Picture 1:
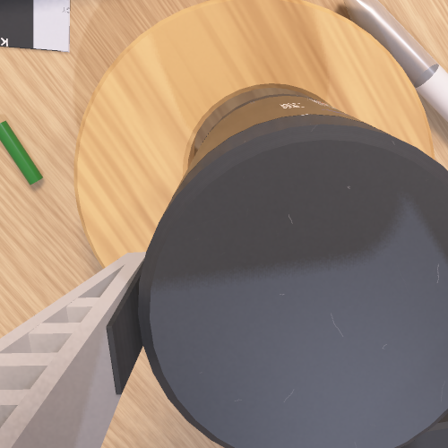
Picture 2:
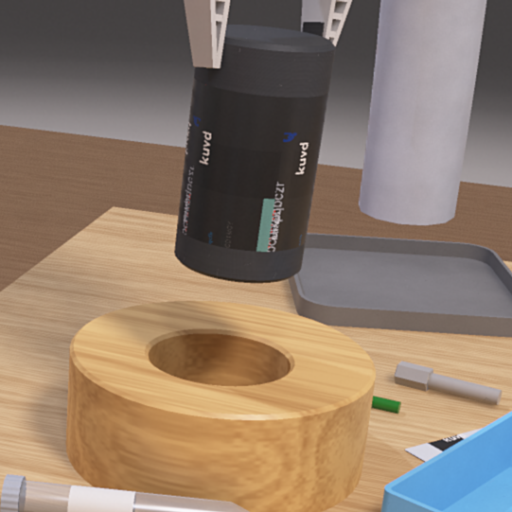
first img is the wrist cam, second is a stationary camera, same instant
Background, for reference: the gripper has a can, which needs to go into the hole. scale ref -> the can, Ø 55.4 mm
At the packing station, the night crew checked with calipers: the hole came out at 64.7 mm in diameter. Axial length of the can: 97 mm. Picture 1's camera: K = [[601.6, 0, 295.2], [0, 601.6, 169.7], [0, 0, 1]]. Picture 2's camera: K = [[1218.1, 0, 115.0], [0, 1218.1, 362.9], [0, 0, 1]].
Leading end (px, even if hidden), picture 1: (283, 184)
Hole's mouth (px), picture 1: (272, 172)
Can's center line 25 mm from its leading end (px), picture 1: (289, 202)
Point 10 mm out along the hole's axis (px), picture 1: (274, 178)
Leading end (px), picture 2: (237, 263)
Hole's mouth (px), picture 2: (219, 355)
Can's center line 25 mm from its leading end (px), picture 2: (244, 207)
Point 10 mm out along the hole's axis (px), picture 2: (221, 335)
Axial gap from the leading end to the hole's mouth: 45.9 mm
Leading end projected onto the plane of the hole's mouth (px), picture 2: (227, 360)
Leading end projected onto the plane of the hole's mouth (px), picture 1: (272, 157)
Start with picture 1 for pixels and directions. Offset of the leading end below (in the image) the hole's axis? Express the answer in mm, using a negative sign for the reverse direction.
-5.9
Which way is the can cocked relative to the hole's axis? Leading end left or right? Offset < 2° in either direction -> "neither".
neither
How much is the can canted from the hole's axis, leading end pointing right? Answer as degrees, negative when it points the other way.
+1.4
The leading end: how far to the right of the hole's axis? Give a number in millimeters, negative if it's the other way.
+0.2
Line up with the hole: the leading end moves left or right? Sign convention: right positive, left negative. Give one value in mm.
-0.2
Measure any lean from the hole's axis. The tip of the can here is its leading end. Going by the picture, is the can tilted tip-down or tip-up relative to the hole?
tip-down
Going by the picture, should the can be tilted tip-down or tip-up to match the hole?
tip-up
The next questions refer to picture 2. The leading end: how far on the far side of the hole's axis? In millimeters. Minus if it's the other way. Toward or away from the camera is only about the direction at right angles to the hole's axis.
-4.4
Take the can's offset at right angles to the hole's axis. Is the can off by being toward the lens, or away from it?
Toward the lens, 4.4 mm.
